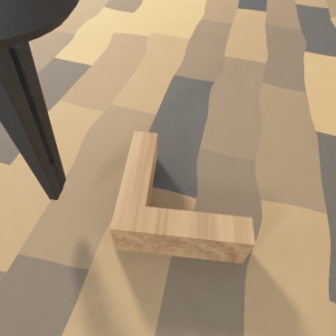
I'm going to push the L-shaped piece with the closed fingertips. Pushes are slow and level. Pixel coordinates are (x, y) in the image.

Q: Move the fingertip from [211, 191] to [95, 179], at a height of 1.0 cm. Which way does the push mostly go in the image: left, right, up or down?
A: left

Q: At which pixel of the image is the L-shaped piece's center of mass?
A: [160, 206]

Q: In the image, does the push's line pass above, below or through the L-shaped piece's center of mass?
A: Above it

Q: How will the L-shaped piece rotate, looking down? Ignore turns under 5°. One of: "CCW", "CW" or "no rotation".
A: CCW
